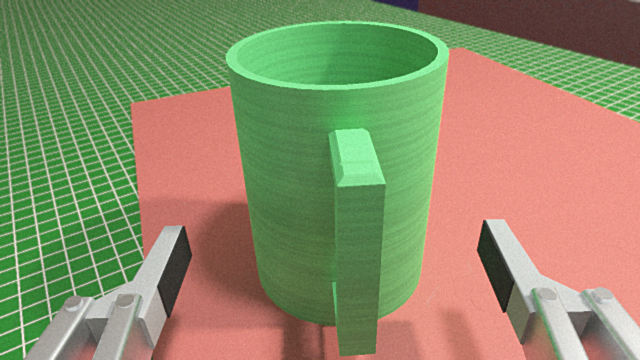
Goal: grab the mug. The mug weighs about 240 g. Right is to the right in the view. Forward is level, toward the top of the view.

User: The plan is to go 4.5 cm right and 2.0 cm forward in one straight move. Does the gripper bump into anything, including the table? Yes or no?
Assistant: Yes
